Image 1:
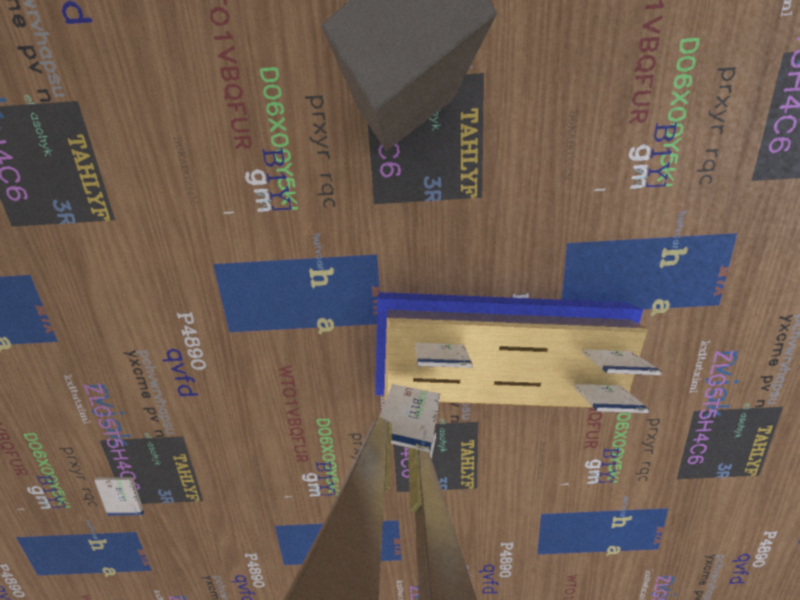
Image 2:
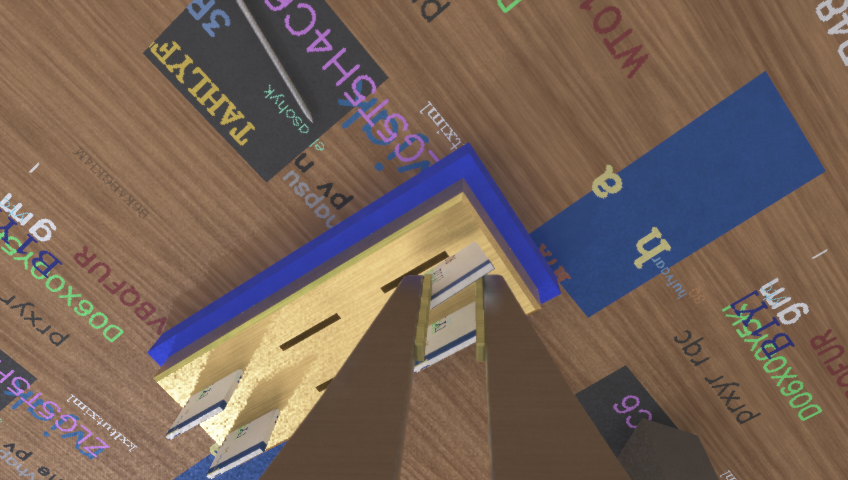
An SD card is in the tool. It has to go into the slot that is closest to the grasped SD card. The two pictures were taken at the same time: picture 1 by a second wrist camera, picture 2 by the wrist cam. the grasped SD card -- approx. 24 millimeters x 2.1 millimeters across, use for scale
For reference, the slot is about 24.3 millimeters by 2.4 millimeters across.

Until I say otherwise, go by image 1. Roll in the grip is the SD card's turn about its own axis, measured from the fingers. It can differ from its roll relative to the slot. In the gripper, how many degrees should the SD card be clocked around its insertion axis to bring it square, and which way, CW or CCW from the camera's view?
32° CW
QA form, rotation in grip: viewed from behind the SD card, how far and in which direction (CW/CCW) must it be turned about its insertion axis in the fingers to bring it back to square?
32° CW
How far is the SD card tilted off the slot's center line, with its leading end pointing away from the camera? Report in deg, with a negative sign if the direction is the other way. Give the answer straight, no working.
-7
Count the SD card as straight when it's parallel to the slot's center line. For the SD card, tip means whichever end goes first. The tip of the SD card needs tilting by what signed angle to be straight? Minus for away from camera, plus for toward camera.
-7°
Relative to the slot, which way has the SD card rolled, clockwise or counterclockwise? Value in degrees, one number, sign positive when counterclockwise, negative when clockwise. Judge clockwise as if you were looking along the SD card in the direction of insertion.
-1
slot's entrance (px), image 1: [436, 380]
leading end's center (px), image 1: [415, 389]
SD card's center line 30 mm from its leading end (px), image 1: [401, 439]
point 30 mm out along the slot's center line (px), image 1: [444, 419]
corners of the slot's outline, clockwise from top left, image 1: [413, 377], [460, 379], [460, 383], [412, 382]
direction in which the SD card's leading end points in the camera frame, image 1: [0.24, -0.43, 0.87]
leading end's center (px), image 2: [442, 265]
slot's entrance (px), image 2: [414, 272]
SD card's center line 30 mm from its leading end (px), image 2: [450, 290]
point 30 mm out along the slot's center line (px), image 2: [405, 324]
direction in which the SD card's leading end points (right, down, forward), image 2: [-0.04, -0.17, 0.99]
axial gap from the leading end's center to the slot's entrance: 8.0 mm
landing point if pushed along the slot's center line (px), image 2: [443, 254]
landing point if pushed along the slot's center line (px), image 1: [415, 380]
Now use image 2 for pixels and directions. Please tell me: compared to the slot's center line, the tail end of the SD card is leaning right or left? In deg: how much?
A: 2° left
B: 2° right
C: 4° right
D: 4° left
C
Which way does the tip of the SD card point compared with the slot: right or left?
Left
